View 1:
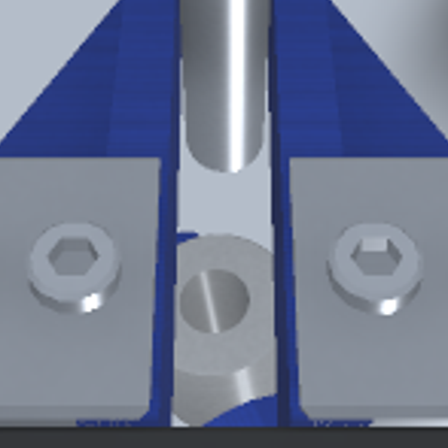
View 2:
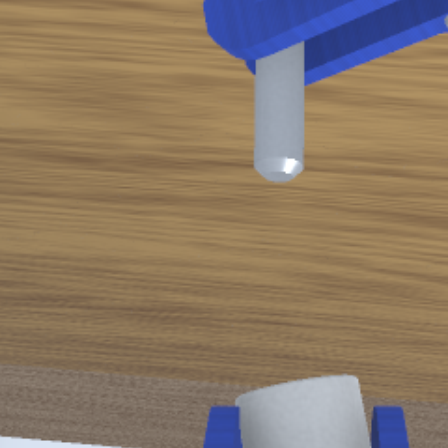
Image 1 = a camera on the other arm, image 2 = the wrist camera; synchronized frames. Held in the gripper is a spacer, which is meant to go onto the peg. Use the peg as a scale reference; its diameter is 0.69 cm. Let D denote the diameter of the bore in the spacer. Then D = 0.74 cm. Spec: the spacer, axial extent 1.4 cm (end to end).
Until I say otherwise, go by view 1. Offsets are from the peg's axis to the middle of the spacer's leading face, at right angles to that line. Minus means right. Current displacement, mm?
1.1 mm
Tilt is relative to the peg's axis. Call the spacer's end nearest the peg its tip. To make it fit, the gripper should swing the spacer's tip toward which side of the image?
Right
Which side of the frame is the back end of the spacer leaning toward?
Right
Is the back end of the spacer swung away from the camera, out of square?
No
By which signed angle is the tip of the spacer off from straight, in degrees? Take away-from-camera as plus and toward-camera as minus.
+9°
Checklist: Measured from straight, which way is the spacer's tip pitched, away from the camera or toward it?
The tip is pitched 9° away from the camera.
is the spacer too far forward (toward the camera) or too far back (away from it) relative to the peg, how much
too far forward, 3.5 mm
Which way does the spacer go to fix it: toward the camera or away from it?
Away from the camera, 3.5 mm.
